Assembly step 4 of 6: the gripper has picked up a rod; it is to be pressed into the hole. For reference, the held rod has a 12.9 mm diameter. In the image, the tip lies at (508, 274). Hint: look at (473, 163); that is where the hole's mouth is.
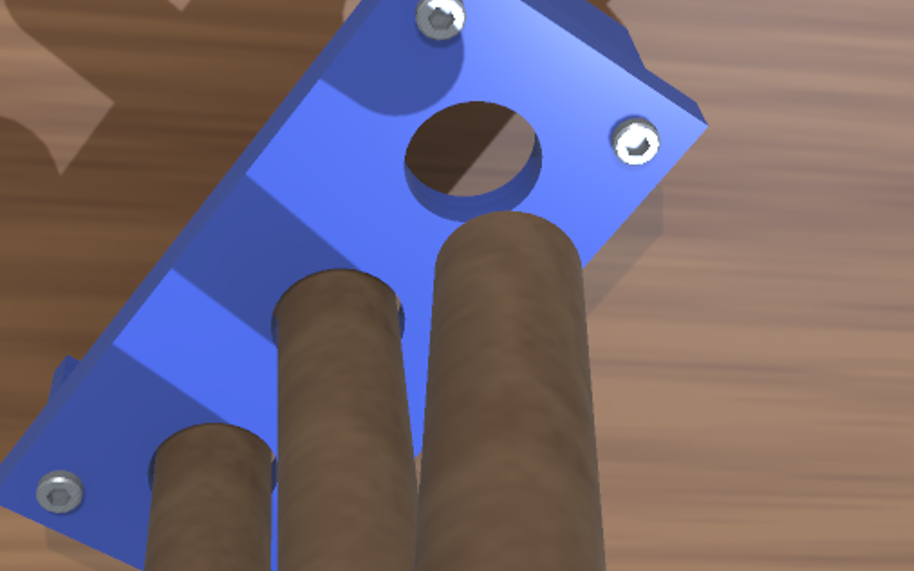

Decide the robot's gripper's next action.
Swing the rod's tail end 7° right, pivoting on its tip. Shift the rod 0.9 mm left and 3.5 mm away from the camera. Then push it straight in.
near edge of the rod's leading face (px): (494, 211)
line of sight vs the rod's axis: 34°
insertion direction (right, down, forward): [-0.12, -0.43, 0.90]
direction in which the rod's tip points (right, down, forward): [0.01, -0.43, 0.90]
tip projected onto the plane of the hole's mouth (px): (475, 131)
